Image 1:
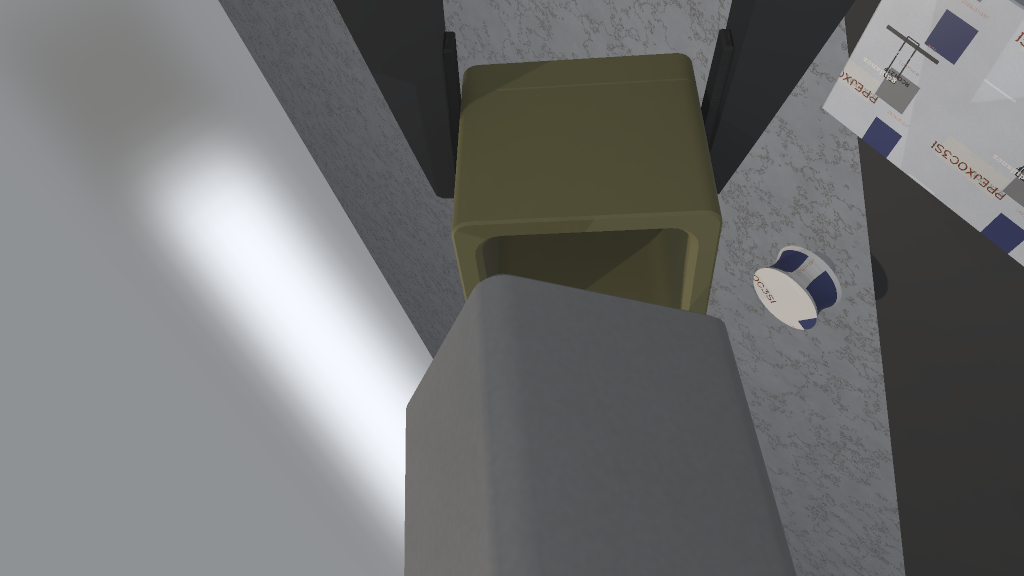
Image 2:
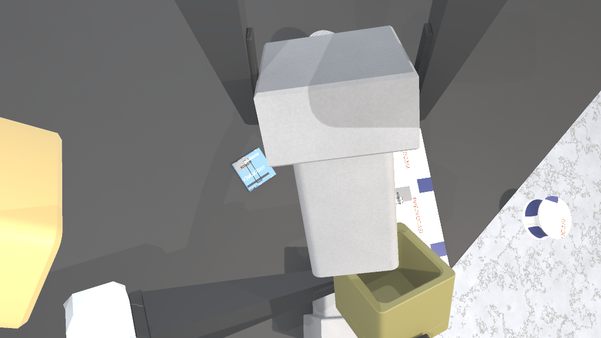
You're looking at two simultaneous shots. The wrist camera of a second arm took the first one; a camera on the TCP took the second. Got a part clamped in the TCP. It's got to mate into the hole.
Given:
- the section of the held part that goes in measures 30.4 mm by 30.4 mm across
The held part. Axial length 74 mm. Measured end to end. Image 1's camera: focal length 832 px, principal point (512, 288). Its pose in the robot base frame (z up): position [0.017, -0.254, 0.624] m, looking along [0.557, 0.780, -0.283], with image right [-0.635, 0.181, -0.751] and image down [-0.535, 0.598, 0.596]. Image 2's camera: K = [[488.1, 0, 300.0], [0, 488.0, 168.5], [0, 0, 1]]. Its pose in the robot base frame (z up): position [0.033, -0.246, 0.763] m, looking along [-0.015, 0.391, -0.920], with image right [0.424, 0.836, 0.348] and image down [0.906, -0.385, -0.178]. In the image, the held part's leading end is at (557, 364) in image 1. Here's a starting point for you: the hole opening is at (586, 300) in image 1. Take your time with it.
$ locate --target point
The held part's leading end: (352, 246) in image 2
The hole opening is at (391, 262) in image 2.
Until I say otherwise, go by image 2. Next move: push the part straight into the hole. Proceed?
No. Swing the part's rear end 3° right and 3° toward the camera, pivoting on its tip. Roll it 27° counterclockwise, as seen from its rear end. Move the part 15.2 mm right and 15.3 mm away from the camera. Then slide it straight in.
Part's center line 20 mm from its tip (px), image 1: (577, 523)
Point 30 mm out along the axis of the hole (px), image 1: (596, 477)
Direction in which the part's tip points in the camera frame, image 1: [-0.07, -0.78, 0.62]
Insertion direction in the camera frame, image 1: [0.01, -0.79, 0.61]
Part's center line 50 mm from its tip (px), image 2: (338, 128)
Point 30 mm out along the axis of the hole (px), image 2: (392, 209)
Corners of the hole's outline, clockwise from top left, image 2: (341, 254), (399, 228), (444, 271), (382, 303)
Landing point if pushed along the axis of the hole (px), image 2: (354, 290)
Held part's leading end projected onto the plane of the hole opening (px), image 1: (553, 210)
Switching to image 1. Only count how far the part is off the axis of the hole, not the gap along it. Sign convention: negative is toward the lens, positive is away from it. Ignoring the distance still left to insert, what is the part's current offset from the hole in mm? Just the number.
-21.2
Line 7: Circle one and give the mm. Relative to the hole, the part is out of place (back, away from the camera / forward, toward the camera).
Forward, toward the camera, 21.2 mm
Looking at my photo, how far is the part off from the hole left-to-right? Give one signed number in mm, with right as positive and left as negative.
-4.3 mm
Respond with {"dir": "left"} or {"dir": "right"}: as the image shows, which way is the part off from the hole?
{"dir": "left"}
